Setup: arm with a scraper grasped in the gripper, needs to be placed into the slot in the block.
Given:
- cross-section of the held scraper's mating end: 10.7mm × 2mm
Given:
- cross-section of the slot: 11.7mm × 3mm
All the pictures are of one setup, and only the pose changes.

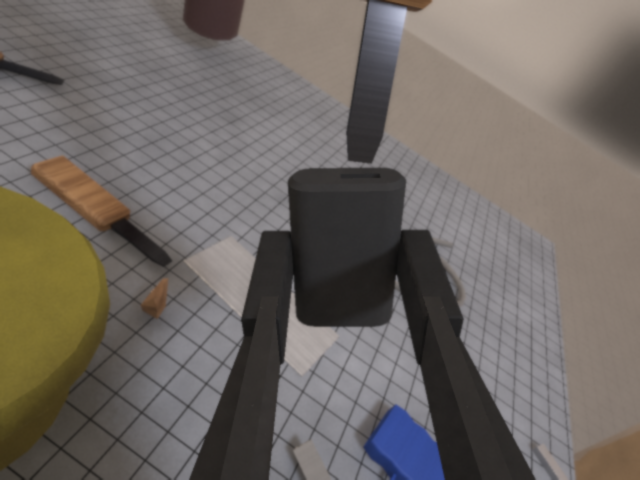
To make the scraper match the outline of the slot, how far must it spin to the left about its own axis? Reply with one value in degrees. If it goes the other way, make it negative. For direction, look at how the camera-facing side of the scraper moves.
13

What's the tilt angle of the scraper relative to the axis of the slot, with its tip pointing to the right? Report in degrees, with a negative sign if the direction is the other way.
-8

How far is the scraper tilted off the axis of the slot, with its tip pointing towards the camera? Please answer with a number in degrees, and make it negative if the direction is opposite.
18

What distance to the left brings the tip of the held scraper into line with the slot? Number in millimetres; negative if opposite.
-0.3

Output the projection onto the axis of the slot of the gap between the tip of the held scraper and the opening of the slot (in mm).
3.4 mm

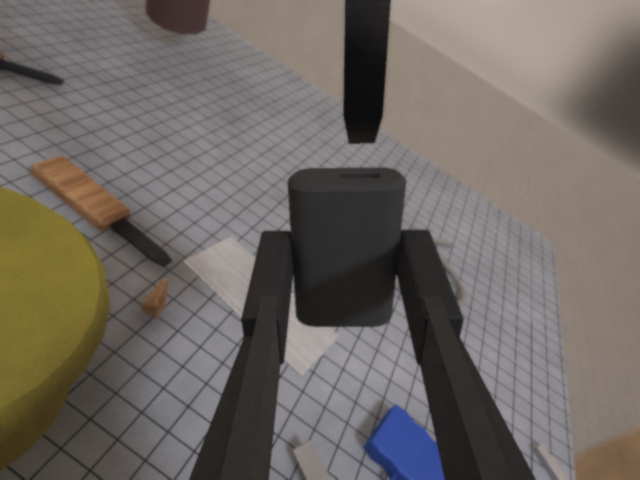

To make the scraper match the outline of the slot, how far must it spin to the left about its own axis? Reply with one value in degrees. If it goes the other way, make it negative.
0

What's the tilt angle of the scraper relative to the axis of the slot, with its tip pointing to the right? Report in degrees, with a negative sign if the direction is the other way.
0

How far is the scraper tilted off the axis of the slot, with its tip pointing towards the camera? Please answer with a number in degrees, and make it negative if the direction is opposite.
0

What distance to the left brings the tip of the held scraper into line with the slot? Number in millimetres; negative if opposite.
0.0

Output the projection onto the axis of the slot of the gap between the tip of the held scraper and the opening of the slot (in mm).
10.2 mm

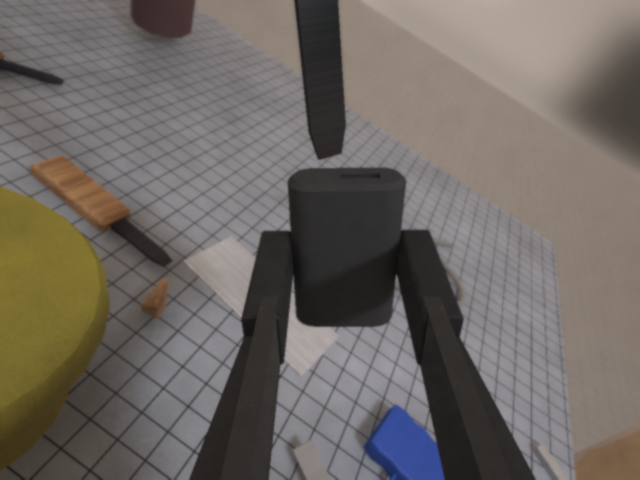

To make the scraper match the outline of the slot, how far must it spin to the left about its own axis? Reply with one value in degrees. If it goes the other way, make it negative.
30

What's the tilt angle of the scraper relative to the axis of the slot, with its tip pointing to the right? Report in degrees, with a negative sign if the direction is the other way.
5

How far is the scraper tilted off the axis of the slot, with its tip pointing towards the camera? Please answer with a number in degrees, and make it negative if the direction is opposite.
3

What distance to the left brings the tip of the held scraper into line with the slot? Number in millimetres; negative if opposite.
-8.9

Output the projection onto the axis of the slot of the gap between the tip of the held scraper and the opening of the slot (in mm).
7.6 mm

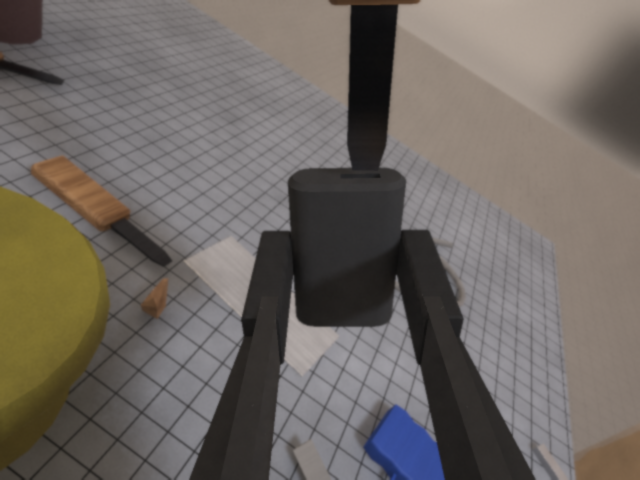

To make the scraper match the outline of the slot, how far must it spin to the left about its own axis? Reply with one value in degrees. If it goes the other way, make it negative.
-3

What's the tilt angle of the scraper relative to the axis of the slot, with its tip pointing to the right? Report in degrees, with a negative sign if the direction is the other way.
0

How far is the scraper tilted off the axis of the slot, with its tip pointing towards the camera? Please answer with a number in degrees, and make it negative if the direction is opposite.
-3

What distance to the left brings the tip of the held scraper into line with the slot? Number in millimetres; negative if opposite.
1.3

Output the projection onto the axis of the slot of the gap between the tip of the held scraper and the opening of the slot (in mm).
3.3 mm

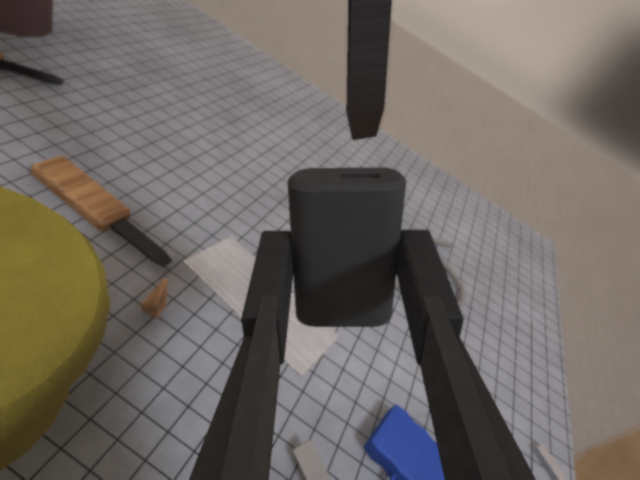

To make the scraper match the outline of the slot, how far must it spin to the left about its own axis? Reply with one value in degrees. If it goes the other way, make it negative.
21

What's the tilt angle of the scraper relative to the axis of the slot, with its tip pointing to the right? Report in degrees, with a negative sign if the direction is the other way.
0

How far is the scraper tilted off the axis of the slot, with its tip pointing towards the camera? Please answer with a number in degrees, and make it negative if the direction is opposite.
-1

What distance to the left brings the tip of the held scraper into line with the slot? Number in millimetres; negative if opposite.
0.6

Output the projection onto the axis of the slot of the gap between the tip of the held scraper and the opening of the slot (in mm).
10.6 mm
